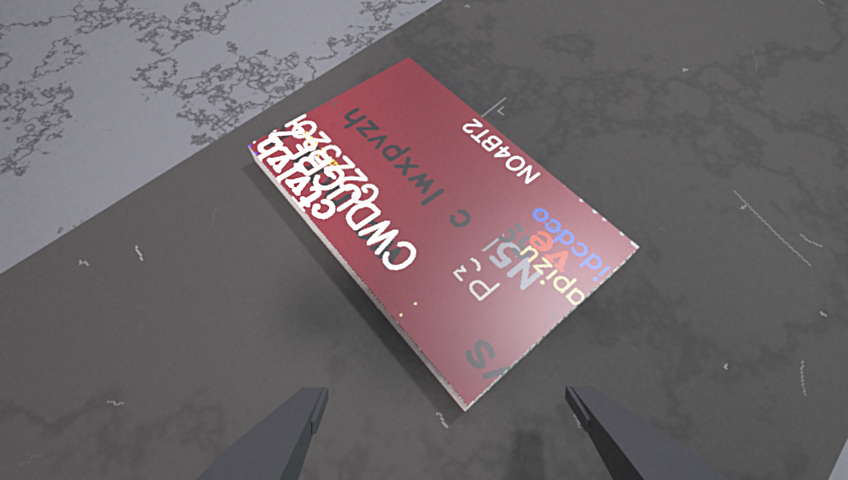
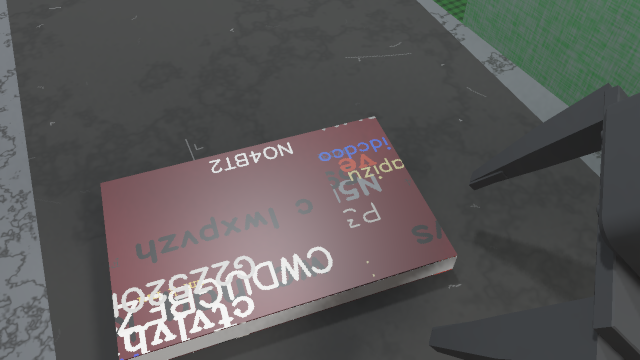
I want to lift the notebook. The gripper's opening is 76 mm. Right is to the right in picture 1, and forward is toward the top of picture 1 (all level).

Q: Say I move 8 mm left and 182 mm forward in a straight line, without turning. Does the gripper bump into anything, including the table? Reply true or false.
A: false
